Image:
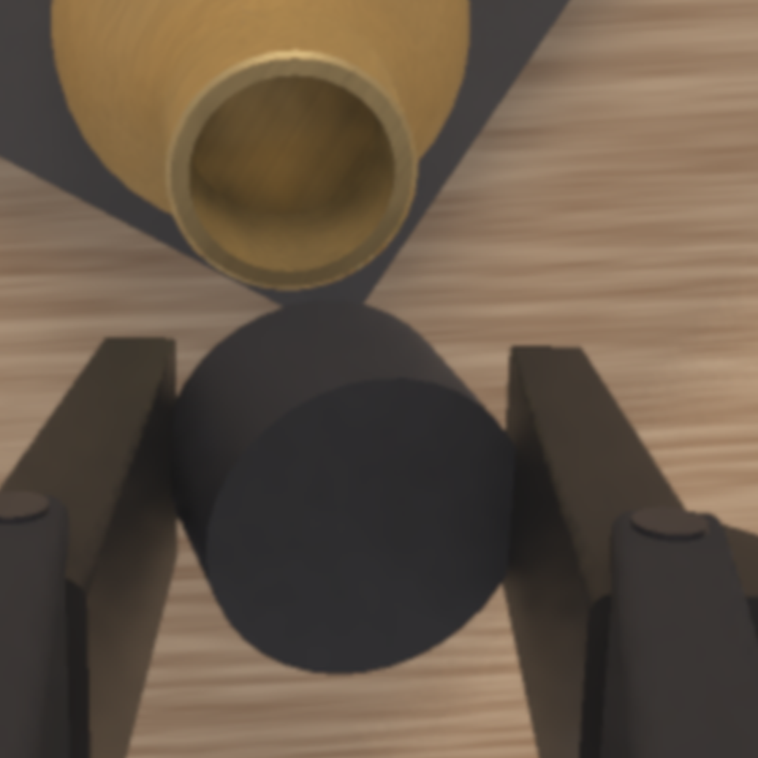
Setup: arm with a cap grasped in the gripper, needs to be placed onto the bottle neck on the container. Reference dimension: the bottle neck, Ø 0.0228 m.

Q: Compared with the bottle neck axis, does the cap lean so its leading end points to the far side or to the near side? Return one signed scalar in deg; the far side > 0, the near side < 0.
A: 0
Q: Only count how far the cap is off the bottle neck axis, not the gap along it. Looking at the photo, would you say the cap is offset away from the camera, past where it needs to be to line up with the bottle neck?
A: Yes
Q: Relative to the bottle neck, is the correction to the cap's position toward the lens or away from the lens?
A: Toward the lens
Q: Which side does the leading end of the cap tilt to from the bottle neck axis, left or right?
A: left
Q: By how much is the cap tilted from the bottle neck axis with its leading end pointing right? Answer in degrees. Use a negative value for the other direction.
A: -12
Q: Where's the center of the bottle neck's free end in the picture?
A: [292, 175]
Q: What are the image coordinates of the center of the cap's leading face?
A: [311, 441]
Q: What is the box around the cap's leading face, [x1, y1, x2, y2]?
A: [162, 299, 454, 573]
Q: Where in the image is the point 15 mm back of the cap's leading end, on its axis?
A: [360, 516]
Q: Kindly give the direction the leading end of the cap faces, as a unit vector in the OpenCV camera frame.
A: [-0.26, -0.41, 0.87]
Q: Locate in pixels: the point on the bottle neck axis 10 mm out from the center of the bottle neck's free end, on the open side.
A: [300, 217]
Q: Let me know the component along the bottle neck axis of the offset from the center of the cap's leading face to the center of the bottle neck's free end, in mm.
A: 5.1 mm
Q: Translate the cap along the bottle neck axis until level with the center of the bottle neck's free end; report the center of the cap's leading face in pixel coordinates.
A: [306, 415]
